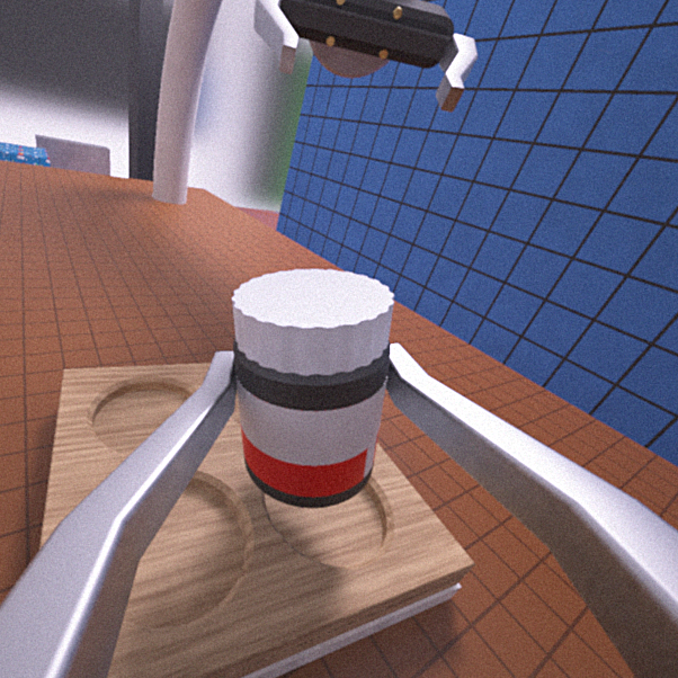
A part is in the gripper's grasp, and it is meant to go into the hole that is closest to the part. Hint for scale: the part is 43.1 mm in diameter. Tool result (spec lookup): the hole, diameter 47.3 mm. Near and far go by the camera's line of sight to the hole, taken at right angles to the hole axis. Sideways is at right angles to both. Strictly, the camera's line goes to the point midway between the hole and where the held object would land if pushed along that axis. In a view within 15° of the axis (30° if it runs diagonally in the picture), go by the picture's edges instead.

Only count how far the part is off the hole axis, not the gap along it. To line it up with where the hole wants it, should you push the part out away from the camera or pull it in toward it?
Push out
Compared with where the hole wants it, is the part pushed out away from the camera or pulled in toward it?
Pulled in
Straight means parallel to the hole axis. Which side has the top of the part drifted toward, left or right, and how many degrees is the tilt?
Left, 13°
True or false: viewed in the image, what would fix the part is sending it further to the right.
True
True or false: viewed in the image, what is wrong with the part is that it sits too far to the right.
False
